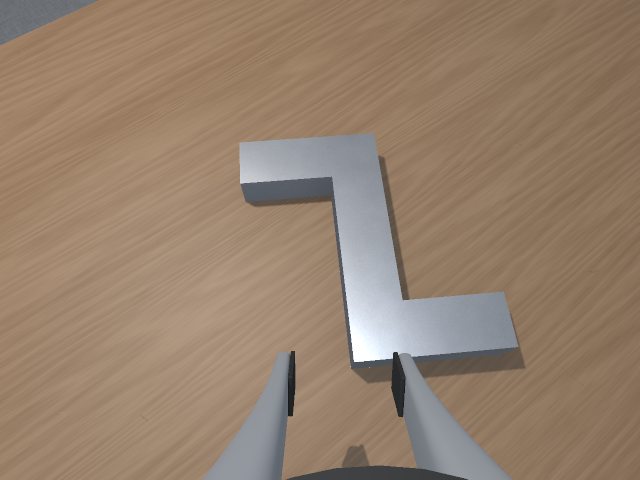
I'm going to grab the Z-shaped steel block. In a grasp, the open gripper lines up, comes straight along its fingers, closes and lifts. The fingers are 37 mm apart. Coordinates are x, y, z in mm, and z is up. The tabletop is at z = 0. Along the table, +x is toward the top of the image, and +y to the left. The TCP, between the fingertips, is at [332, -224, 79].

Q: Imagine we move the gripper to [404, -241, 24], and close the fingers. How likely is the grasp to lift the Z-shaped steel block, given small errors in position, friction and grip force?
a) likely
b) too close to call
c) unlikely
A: b

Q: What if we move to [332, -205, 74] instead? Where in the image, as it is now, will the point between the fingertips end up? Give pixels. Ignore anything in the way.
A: [293, 371]

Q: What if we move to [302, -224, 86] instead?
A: [346, 455]

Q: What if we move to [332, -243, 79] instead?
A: [394, 369]

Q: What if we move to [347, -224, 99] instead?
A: [345, 316]

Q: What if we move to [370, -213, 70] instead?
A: [315, 282]
